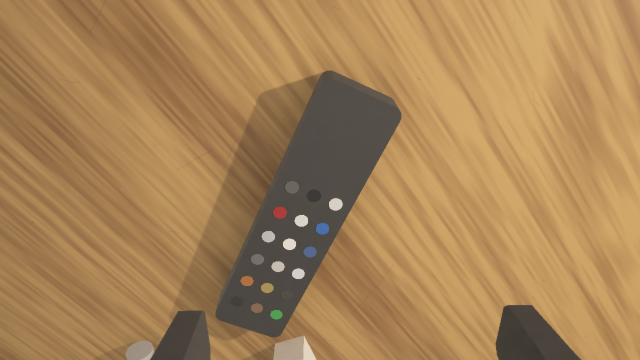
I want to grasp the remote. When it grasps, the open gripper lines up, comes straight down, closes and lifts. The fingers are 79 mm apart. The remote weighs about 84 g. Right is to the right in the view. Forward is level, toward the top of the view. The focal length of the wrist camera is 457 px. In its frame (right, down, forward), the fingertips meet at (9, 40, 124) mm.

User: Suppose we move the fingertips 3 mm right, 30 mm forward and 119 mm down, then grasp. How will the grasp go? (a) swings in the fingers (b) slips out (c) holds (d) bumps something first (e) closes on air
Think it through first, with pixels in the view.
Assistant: Open fingertips: (259, 97) and (426, 95)
Their height above the table: 8 mm
Way in: clear.
The fingers overlap it by 9 mm from their tips.
Width at the pads: 45 mm
Once gripped, the pads press on it about 10° from head-on.
Weight: about 84 g
Center of mass: (298, 218), 71 mm horizontally from the middle of where it's gripped
The pads can hold that.
Answer: c

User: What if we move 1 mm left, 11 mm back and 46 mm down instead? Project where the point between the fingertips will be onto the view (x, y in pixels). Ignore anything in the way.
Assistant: (340, 258)

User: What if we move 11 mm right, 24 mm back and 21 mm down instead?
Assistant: (380, 337)
